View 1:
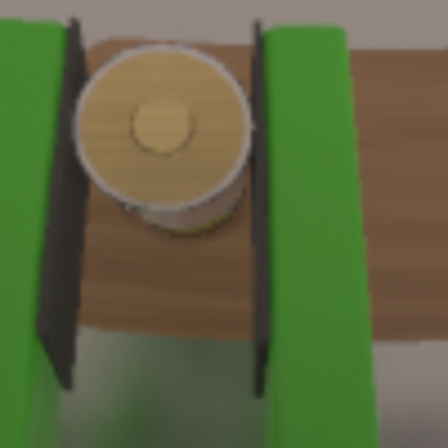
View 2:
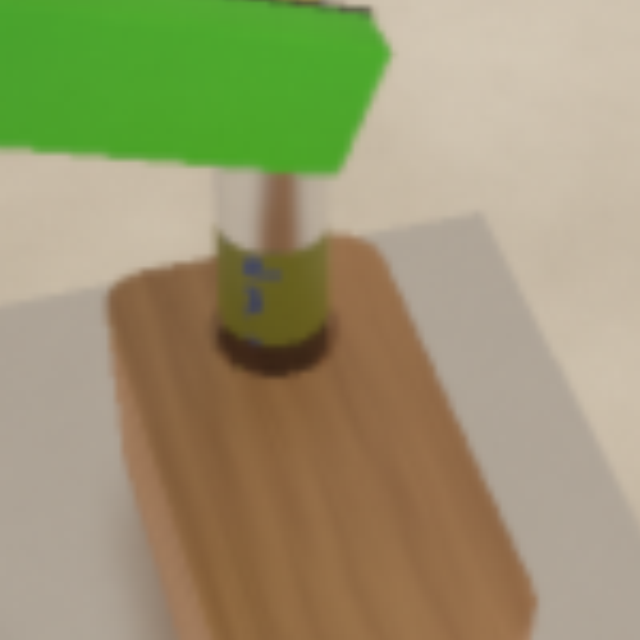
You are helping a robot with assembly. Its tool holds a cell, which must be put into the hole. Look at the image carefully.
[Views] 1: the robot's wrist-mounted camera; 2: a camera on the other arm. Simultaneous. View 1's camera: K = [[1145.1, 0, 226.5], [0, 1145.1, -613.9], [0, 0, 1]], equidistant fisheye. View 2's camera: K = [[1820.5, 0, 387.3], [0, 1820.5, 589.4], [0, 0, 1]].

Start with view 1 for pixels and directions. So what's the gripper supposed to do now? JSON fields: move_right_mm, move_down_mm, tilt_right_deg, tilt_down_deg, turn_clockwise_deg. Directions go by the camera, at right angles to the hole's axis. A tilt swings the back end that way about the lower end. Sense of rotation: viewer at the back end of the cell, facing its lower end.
{"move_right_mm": 0.0, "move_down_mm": 0.0, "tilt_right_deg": 0, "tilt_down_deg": 0, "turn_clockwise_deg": 0}
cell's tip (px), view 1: (184, 176)
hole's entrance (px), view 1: (185, 178)
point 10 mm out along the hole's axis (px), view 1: (182, 172)
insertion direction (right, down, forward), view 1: [0.00, 0.70, 0.72]
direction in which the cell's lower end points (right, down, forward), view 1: [0.00, 0.70, 0.72]
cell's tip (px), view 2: (273, 307)
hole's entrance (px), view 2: (274, 328)
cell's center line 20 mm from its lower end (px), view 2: (272, 189)
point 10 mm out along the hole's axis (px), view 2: (273, 273)
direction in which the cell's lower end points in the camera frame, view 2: [-0.04, 0.59, 0.81]
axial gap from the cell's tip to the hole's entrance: 4 mm
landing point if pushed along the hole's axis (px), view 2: (274, 328)
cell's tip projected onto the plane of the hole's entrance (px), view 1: (185, 178)
